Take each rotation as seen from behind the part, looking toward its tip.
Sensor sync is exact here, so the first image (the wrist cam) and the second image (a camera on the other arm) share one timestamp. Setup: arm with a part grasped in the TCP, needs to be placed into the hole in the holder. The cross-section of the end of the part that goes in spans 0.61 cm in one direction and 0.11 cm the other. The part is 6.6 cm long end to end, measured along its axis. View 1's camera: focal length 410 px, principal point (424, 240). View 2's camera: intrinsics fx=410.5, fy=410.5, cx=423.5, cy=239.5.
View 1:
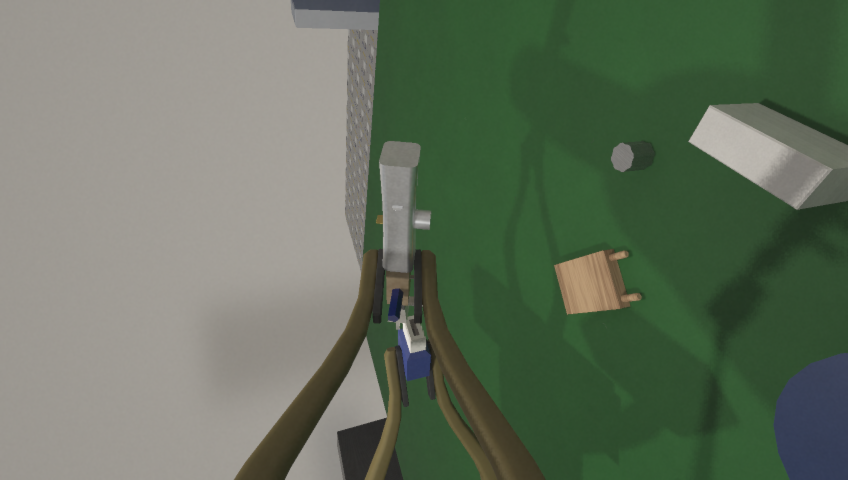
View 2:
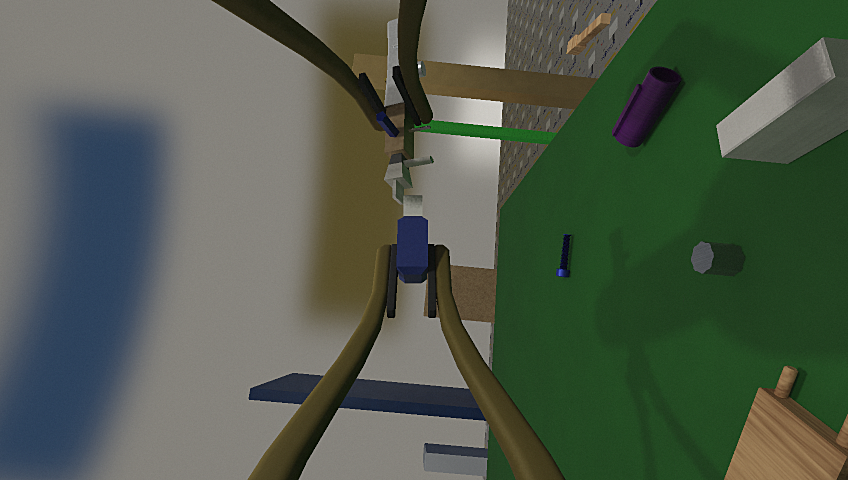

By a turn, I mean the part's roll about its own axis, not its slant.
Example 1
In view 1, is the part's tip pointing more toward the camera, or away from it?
Away
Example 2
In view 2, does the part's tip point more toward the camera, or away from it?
Toward
